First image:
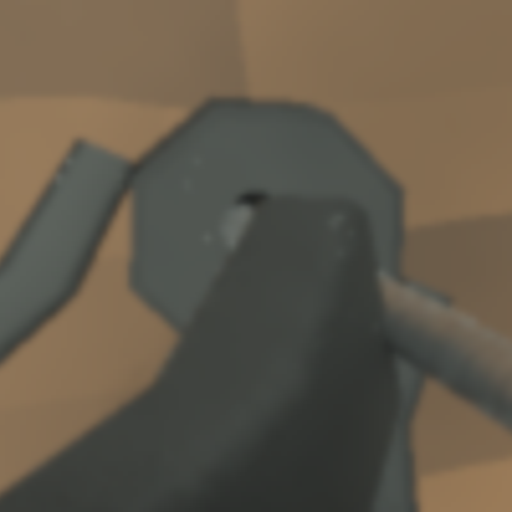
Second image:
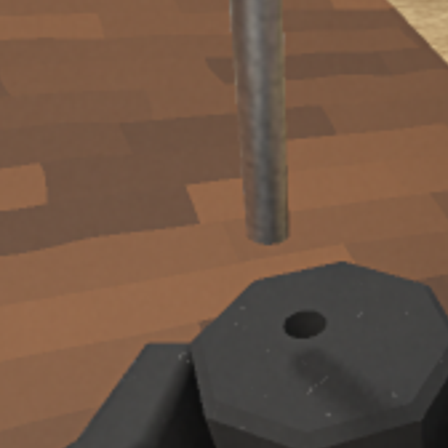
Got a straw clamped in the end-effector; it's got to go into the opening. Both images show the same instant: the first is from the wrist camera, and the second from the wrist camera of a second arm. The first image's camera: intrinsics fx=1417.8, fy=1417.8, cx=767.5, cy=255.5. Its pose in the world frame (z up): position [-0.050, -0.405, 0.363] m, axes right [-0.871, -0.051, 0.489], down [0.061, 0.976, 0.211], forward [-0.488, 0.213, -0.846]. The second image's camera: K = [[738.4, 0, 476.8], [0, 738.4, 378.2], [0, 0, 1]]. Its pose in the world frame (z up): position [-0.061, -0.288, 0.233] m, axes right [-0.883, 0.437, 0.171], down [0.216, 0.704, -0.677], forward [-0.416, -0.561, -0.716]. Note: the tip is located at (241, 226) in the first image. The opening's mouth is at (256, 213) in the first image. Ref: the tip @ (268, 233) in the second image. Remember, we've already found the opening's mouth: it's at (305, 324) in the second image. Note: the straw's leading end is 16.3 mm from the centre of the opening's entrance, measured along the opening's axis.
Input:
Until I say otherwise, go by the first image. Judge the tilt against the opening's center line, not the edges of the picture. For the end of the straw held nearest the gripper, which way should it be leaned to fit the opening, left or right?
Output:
left
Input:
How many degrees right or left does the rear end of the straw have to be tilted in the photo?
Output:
8° left.
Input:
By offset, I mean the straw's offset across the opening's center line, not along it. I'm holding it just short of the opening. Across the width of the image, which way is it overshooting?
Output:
To the left.
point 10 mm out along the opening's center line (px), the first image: (259, 220)
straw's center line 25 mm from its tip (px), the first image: (281, 249)
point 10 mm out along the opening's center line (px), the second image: (294, 268)
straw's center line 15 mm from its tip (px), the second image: (262, 120)
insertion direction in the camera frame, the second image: [-0.02, 0.70, 0.71]
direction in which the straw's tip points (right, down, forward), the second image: [-0.14, 0.74, 0.66]
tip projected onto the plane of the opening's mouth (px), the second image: (288, 328)
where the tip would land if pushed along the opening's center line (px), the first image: (237, 213)
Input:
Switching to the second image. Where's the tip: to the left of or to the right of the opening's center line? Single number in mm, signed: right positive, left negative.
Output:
-2.5
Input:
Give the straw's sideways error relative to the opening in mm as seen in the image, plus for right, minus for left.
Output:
-2.5 mm
